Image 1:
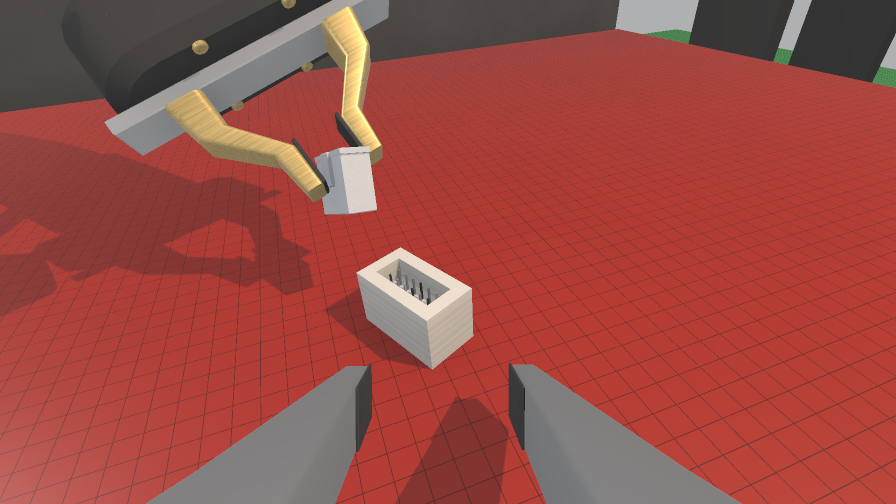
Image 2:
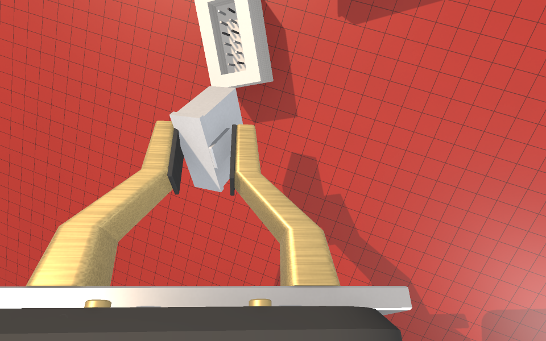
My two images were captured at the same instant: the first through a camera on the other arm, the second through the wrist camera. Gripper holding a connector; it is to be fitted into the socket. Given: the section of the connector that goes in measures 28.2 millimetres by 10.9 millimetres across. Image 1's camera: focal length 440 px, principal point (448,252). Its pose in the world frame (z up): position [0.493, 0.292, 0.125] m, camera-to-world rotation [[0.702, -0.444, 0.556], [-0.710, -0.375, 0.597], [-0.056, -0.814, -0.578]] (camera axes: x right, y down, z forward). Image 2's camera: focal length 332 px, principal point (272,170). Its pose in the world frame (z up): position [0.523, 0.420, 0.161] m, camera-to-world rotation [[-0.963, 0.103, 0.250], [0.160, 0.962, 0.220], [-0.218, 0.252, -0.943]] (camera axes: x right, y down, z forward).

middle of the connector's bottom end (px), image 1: (349,212)
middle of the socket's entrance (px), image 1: (412,280)
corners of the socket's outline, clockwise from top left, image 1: (376,271), (398,258), (450,289), (427,305)
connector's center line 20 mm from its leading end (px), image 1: (341,160)
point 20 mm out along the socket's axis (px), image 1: (406,234)
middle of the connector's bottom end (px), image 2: (230,121)
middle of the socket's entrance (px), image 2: (227,36)
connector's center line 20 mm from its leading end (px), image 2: (201,150)
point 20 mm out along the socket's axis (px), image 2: (207,29)
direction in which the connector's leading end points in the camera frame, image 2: [0.40, -0.60, 0.70]
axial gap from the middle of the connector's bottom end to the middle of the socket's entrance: 16.9 mm
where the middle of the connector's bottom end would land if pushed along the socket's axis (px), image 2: (243,116)
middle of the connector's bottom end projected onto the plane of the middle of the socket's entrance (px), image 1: (357,248)
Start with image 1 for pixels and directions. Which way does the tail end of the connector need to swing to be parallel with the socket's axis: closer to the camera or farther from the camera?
closer
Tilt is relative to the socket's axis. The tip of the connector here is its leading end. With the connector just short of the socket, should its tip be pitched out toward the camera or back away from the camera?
Back away from the camera
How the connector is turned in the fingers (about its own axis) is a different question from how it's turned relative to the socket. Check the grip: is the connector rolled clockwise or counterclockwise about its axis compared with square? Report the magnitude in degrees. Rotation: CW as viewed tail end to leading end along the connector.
counterclockwise, 13 degrees
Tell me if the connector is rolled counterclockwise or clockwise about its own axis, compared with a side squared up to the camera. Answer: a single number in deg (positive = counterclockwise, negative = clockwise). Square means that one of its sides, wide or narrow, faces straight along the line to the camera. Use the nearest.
+20
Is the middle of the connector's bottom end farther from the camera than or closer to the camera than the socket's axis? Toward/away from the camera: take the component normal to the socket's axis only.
farther
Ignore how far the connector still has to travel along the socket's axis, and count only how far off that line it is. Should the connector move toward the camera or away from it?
toward
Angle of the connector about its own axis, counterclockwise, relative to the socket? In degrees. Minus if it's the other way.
-10
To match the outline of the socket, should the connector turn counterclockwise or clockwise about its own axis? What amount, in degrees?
counterclockwise, 10 degrees
